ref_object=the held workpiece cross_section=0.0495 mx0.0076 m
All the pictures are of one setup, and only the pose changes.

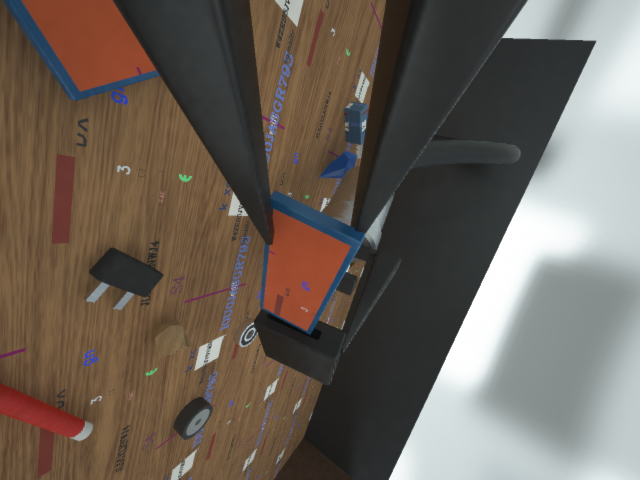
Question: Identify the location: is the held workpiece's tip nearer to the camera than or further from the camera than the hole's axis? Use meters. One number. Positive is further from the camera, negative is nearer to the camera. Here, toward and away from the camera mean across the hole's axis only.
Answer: 0.004
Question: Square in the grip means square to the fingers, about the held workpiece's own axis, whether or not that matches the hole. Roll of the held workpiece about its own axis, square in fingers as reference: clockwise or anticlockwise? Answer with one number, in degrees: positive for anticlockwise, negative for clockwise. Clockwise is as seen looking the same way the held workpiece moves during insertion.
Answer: -24
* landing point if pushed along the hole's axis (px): (286, 321)
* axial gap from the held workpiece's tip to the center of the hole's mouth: 0.007 m

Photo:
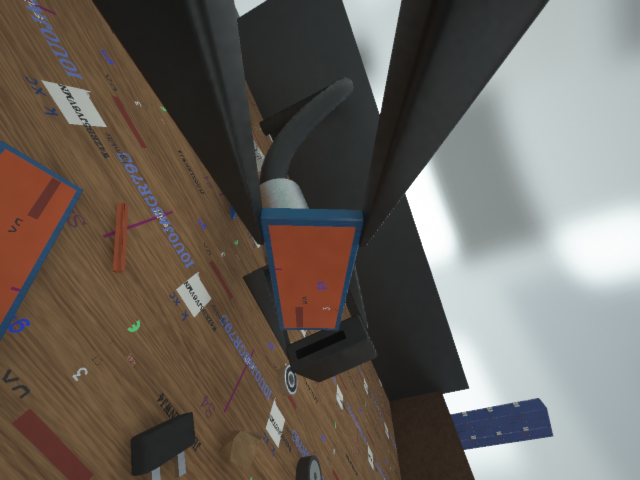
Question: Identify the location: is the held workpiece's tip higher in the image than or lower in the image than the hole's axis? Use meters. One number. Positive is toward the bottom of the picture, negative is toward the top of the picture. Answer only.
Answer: -0.008
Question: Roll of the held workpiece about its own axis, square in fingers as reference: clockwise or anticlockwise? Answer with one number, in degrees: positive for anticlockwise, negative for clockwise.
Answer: 0
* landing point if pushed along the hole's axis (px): (320, 336)
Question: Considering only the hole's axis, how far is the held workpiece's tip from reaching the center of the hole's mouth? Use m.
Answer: Hard to tell from this far: about 0.026 to 0.054 m. A closer look would settle it.

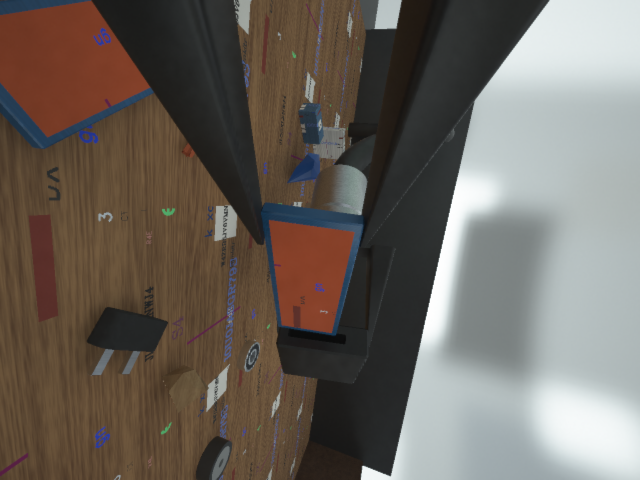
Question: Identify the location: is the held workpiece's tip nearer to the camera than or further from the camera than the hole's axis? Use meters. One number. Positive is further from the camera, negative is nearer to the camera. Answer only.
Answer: 0.003
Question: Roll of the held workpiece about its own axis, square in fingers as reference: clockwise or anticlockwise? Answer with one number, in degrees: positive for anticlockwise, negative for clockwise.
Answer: -8
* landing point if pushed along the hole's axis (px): (307, 331)
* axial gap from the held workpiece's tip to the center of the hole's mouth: 0.010 m

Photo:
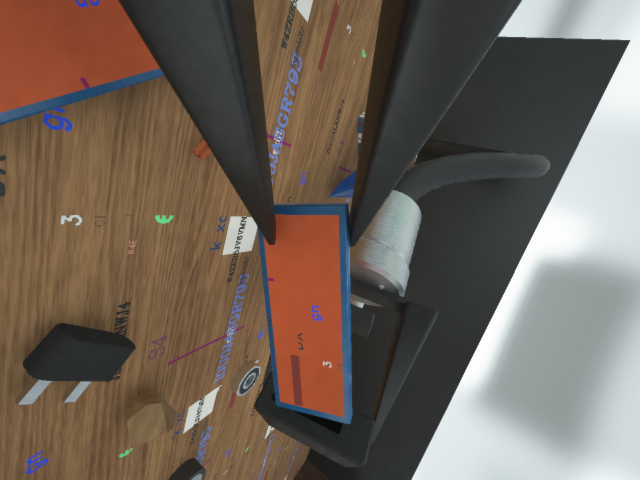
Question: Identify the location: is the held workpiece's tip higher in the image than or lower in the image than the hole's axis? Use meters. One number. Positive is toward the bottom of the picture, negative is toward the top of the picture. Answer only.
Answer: 0.002
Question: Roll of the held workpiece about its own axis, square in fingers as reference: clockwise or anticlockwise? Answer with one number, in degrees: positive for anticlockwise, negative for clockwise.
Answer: -19
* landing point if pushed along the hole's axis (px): (312, 413)
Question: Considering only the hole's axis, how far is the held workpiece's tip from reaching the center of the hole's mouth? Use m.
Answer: Hard to tell when looking along the axis: about 0.003 to 0.025 m. A look from the side would settle it.

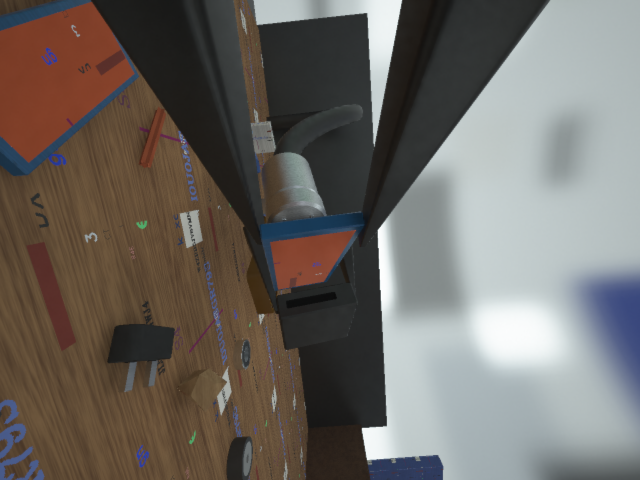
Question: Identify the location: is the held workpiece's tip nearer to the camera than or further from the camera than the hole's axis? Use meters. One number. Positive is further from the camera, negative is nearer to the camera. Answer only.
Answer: 0.005
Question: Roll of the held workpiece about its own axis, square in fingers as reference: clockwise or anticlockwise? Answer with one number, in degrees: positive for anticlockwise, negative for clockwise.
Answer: 12
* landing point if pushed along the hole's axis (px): (300, 295)
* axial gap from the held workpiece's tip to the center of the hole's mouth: 0.025 m

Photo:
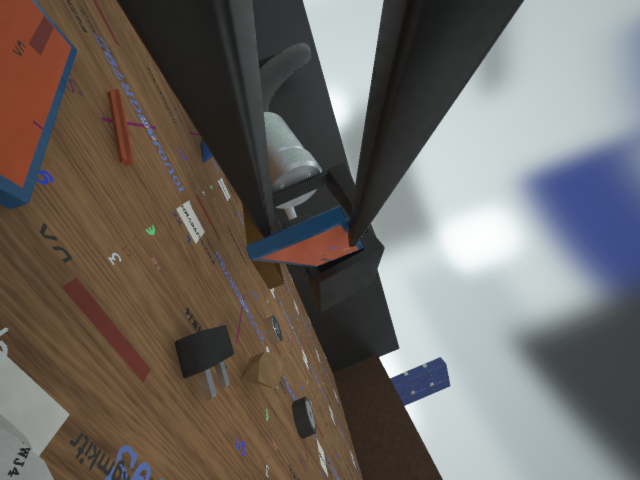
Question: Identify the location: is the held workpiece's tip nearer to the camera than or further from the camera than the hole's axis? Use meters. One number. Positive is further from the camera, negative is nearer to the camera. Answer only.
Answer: -0.002
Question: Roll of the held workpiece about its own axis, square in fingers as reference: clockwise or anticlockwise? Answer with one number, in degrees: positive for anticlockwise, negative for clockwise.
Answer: 22
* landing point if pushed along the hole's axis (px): (336, 259)
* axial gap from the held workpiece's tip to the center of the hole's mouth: 0.010 m
